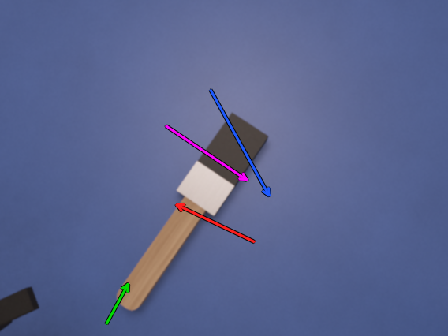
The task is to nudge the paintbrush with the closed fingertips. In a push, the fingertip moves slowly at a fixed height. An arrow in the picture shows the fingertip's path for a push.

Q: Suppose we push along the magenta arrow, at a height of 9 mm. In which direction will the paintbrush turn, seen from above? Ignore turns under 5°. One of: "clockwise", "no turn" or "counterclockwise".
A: clockwise
